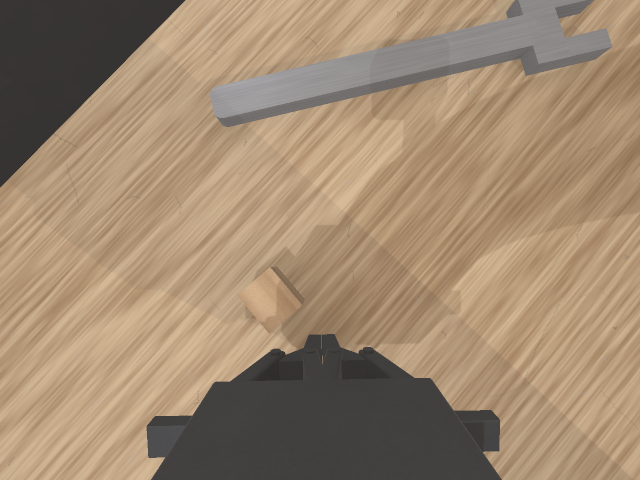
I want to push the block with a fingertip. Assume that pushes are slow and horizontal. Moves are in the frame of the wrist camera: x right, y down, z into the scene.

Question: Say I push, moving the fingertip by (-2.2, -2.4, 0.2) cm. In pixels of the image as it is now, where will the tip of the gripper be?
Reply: (279, 304)

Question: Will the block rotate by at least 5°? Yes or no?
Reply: No
